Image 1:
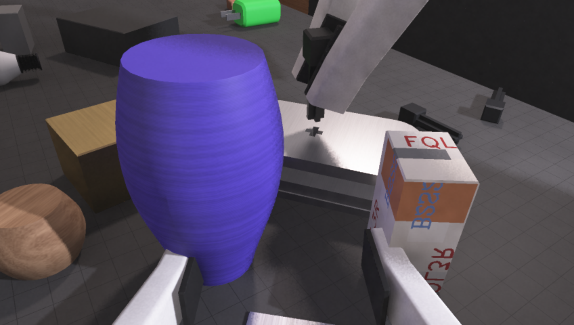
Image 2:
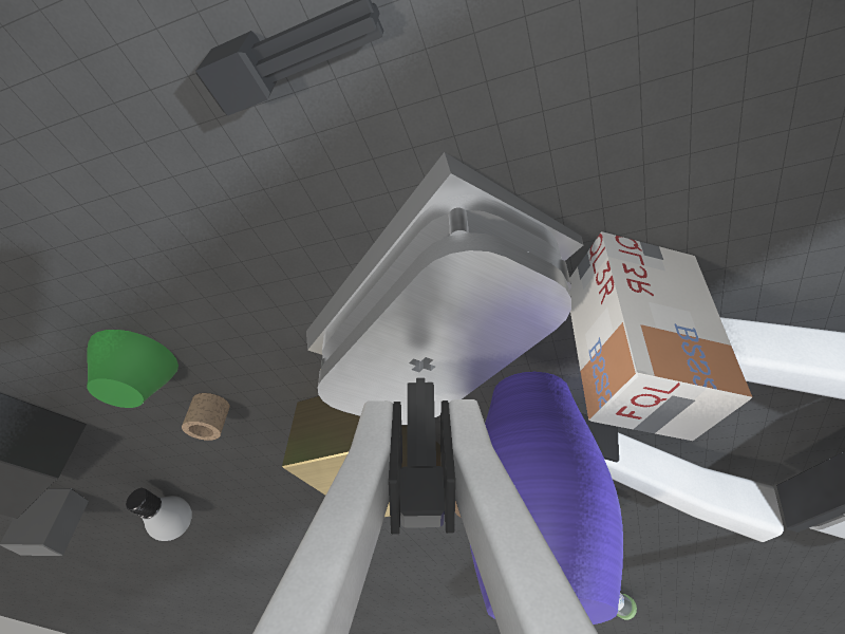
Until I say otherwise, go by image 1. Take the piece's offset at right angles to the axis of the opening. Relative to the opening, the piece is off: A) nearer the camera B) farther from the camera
B

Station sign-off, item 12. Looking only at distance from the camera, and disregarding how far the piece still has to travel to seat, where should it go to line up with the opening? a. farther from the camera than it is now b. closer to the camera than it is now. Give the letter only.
b

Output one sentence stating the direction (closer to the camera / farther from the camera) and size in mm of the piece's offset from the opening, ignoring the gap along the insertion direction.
The piece is 0.7 mm farther from the camera.

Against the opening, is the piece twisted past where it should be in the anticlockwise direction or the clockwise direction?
anticlockwise
